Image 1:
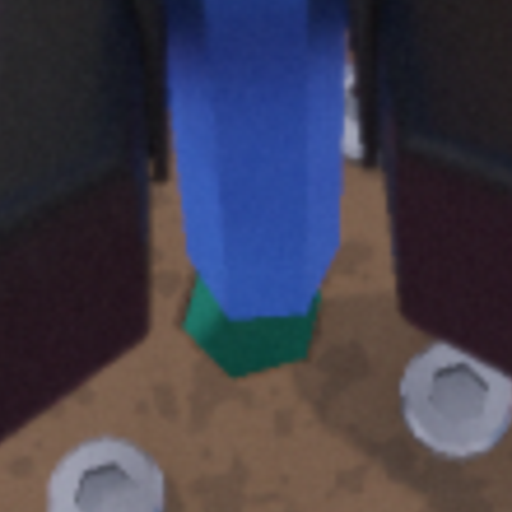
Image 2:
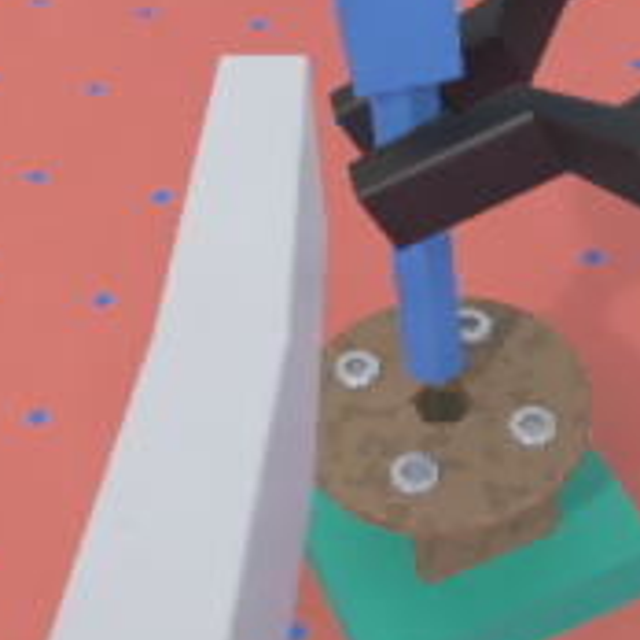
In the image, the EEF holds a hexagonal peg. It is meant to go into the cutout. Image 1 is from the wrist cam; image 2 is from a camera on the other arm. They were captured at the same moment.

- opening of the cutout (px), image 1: (252, 303)
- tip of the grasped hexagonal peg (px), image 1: (263, 250)
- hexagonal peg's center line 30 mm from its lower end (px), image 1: (256, 53)
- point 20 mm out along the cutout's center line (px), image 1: (243, 194)
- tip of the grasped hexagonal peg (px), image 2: (434, 361)
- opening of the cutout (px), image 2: (443, 400)
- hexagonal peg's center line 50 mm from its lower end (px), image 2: (402, 88)
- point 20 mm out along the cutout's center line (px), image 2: (433, 309)
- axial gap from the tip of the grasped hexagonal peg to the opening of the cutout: 8.1 mm
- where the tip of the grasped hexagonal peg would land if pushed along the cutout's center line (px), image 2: (437, 397)
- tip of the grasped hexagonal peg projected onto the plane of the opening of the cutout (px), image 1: (265, 292)
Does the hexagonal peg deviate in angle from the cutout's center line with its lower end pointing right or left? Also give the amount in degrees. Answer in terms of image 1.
0°
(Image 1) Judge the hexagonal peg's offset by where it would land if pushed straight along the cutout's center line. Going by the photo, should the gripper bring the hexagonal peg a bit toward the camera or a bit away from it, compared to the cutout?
A bit toward the camera, 0.6 mm.
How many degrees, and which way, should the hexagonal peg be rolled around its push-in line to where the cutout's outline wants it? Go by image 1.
12° counterclockwise.
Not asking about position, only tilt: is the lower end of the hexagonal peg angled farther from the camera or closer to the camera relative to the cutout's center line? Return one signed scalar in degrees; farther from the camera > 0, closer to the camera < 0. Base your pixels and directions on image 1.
0
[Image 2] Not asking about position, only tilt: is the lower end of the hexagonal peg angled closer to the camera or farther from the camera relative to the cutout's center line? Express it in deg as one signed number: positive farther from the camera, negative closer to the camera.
0
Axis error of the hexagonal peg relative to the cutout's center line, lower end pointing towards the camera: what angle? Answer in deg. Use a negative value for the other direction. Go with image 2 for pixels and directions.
0
